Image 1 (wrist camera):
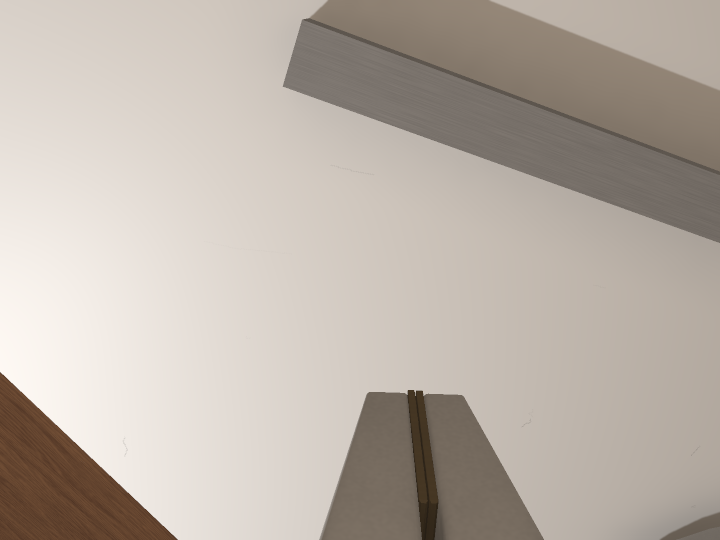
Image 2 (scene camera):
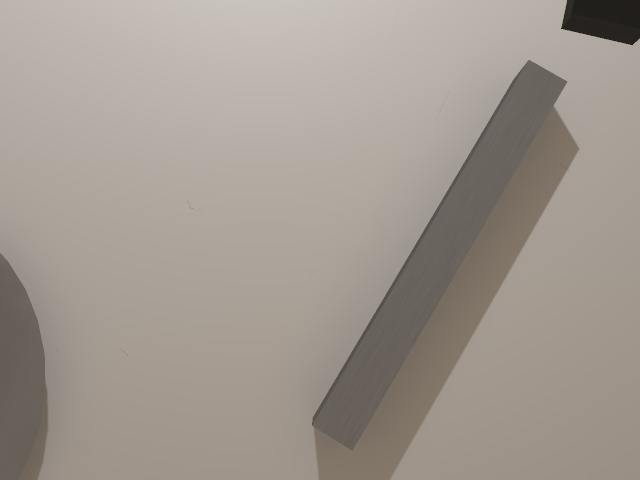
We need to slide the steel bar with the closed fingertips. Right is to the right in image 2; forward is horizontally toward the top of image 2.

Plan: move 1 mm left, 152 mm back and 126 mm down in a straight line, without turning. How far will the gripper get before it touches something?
All the way
